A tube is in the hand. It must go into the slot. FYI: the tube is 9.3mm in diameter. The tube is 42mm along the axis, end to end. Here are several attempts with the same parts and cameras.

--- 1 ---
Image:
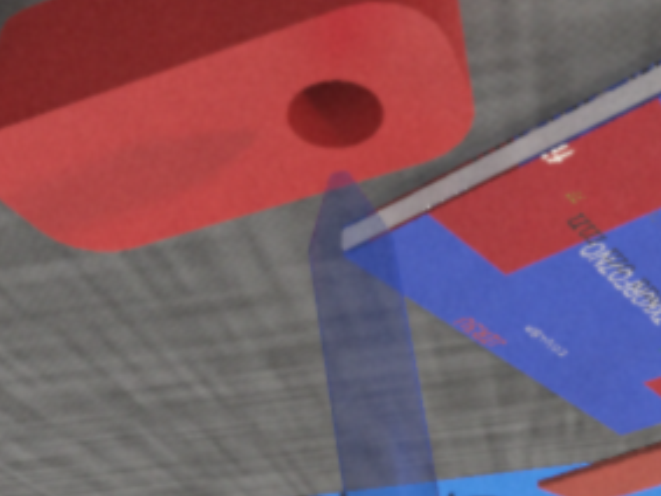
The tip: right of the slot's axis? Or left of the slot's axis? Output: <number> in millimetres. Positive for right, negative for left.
0.2
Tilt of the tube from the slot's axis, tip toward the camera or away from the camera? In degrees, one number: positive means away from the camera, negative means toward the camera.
-12

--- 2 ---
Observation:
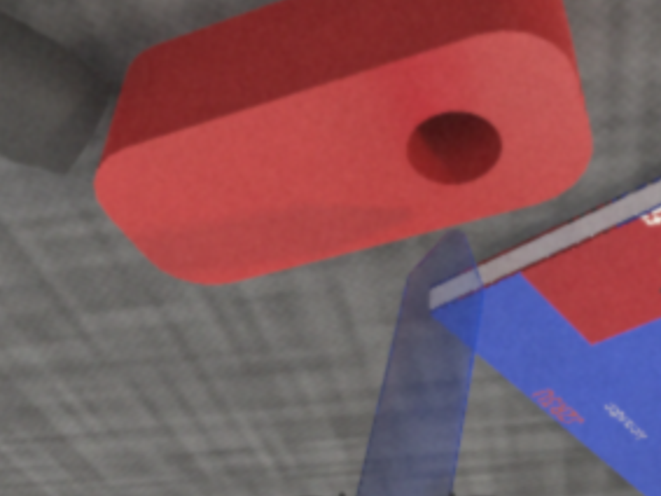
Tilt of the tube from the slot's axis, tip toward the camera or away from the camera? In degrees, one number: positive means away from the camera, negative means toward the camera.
-1
